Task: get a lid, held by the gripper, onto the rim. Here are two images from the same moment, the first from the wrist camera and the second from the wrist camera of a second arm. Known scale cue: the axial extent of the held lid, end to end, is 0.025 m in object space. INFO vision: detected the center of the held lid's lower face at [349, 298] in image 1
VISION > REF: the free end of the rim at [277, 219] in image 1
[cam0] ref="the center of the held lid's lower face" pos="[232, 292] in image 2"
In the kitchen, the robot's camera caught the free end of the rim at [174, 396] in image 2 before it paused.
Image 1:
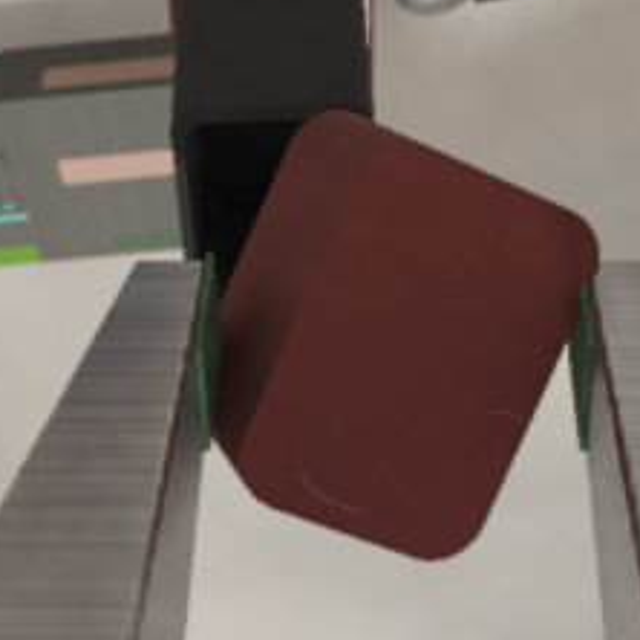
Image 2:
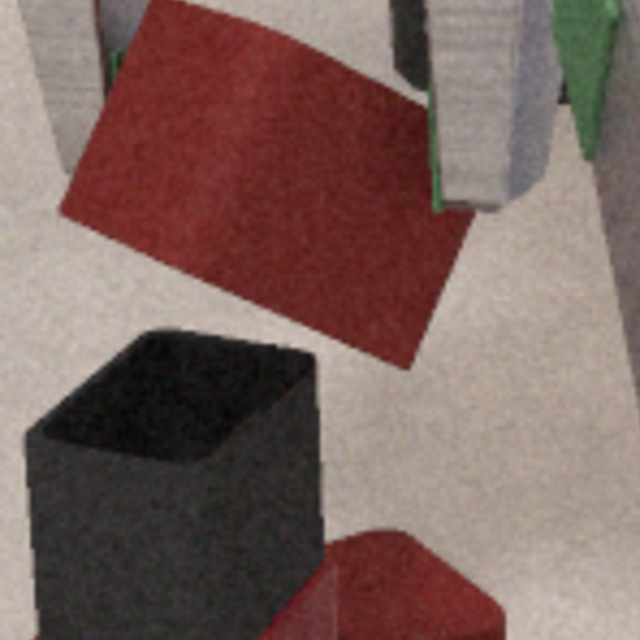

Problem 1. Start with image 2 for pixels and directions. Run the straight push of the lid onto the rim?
No. Swing the lid's tail end 27° left and 22° toward the camera, pivoting on its leading end. Roll it 31° counterclockwise, as seen from its tail end. Move the lid 6.7 mm left and 3.3 mm away from the camera. Then push it straight on.
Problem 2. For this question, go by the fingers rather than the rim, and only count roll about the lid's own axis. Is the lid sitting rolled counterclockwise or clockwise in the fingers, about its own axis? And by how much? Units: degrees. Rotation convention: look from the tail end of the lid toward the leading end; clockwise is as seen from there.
Clockwise, 25°
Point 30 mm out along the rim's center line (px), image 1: [280, 423]
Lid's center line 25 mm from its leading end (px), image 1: [422, 357]
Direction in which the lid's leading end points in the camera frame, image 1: [-0.30, -0.20, 0.93]
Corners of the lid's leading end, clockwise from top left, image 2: [38, 205], [283, 313], [428, 381], [172, 268]
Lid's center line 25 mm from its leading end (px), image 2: [327, 72]
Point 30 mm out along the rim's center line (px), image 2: [159, 129]
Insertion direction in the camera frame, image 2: [0.06, 0.97, 0.24]
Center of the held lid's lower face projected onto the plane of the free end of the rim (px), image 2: [237, 407]
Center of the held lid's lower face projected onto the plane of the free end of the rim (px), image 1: [345, 216]
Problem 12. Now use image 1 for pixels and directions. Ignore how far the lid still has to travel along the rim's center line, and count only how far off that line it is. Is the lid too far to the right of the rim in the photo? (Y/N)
Y
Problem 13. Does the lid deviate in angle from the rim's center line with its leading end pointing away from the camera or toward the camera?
Away
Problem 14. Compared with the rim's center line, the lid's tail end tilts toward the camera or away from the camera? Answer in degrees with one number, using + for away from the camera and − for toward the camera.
-31
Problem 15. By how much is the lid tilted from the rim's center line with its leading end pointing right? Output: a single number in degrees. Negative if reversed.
-14
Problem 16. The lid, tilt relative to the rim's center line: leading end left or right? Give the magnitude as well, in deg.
Left, 14°
